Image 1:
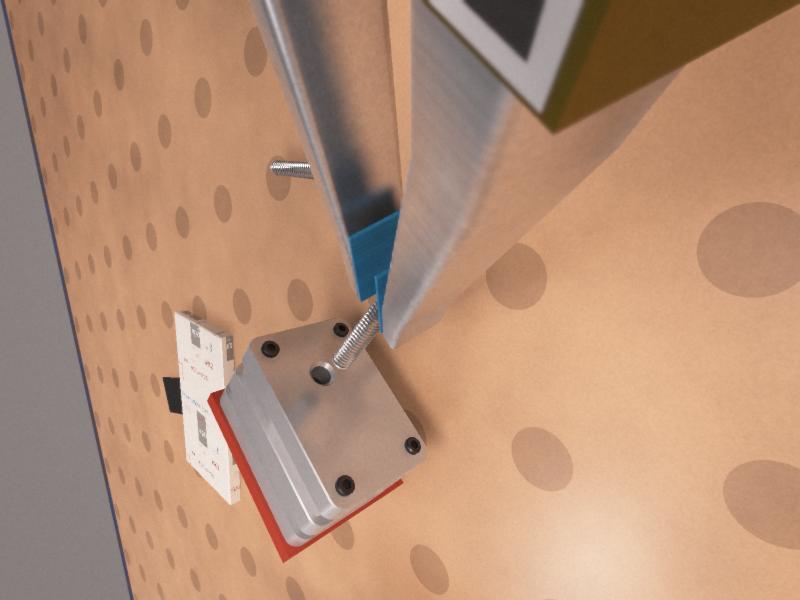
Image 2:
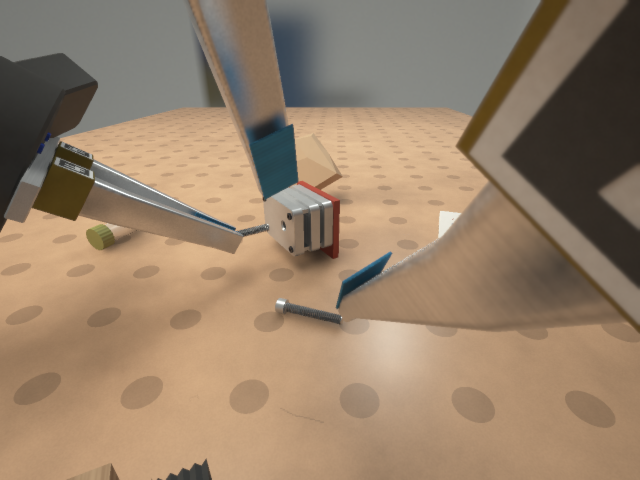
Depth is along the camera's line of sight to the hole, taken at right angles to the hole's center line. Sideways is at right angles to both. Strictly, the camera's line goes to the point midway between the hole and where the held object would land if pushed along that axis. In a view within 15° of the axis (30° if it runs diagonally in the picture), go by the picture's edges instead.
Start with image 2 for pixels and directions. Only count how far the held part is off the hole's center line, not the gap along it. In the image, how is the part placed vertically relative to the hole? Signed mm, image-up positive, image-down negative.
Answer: +2 mm

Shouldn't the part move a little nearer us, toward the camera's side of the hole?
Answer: Yes
